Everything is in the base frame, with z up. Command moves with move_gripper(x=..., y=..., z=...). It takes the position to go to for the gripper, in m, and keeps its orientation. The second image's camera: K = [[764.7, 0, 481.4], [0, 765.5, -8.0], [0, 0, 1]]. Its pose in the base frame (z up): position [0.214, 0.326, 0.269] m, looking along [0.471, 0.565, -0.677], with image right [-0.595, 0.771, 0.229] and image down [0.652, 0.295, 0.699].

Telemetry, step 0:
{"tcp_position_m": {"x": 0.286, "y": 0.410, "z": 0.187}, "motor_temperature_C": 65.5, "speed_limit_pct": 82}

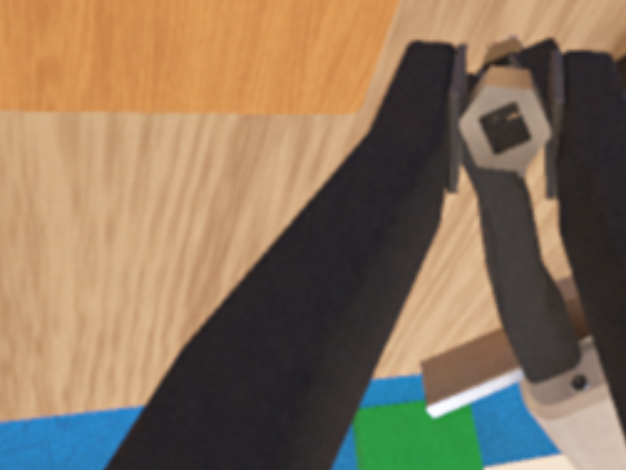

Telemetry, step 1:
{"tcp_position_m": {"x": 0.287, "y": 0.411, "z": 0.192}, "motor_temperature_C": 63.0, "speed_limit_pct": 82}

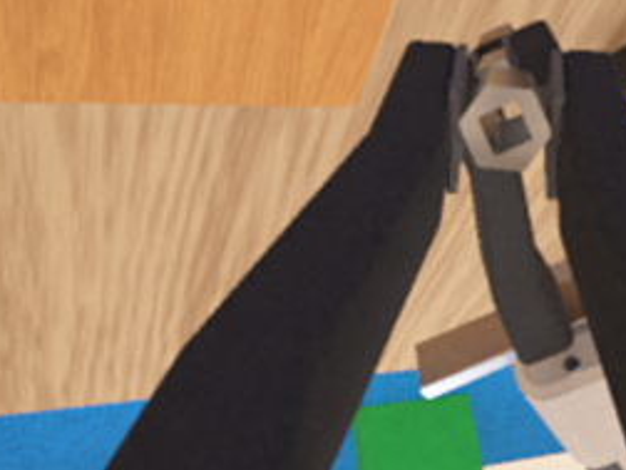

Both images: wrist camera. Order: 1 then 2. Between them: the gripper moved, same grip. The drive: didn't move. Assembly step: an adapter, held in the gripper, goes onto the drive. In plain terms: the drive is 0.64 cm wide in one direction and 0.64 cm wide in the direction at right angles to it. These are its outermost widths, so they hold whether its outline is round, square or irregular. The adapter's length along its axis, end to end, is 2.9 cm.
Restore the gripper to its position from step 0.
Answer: move_gripper(x=0.286, y=0.410, z=0.187)
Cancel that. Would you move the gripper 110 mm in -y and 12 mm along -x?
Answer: move_gripper(x=0.275, y=0.301, z=0.192)
